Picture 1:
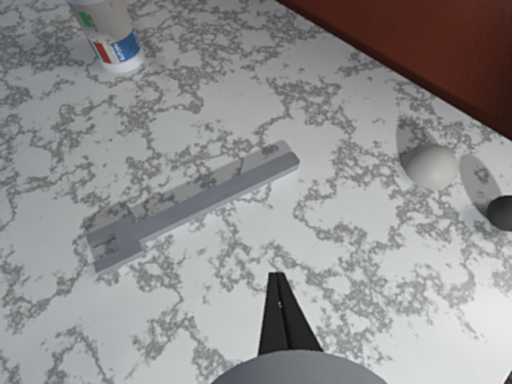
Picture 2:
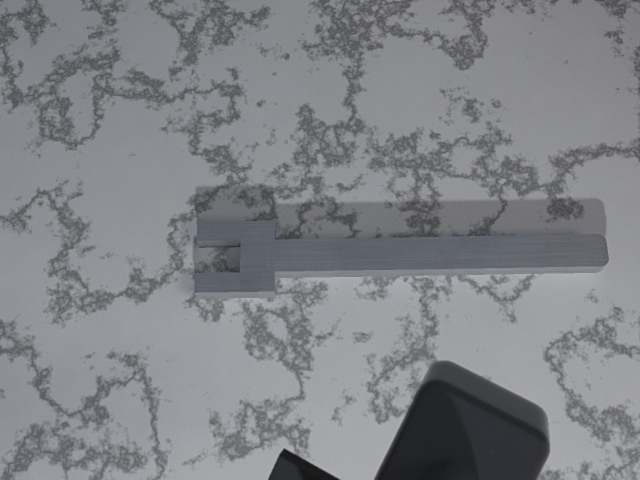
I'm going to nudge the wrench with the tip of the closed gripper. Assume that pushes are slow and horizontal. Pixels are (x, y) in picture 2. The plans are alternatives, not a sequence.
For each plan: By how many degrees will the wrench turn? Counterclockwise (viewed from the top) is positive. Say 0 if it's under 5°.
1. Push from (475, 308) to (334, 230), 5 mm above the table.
0
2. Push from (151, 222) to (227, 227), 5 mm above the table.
0
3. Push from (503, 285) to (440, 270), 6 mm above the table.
0
